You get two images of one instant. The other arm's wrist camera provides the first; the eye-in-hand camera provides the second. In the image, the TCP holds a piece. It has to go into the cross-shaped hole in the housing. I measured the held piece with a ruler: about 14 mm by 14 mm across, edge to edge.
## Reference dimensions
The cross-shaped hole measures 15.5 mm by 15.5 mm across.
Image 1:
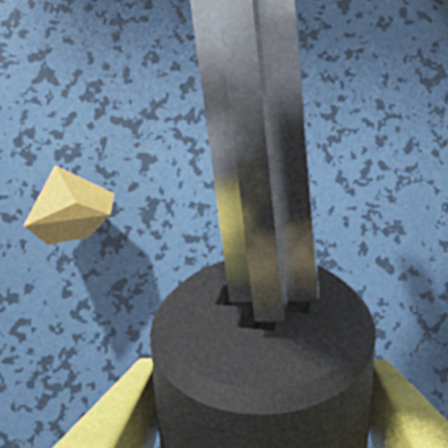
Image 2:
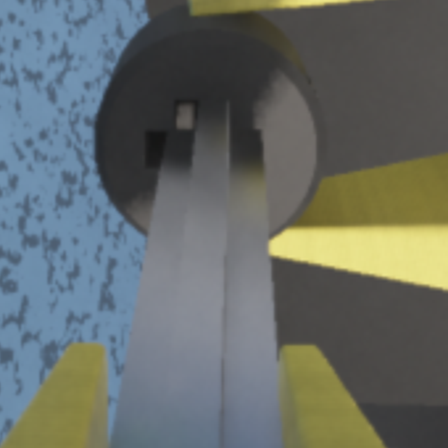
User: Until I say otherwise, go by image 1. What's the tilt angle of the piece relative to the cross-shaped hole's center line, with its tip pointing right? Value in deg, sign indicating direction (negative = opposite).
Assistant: 5

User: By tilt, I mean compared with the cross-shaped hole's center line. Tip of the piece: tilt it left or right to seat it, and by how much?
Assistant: Left by 5°

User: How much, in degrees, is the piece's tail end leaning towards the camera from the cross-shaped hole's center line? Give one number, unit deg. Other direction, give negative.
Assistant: -3
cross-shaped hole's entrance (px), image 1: (264, 297)
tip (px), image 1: (275, 297)
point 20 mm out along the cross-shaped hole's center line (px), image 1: (263, 187)
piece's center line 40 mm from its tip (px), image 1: (248, 42)
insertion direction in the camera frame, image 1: [0.01, 0.97, 0.25]
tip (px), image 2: (215, 140)
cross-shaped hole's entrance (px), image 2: (194, 149)
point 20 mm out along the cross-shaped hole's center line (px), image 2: (191, 210)
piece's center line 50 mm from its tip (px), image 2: (199, 408)
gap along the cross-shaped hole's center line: 2 mm
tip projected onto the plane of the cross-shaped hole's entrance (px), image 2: (215, 134)
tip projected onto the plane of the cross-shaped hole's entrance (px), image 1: (275, 310)
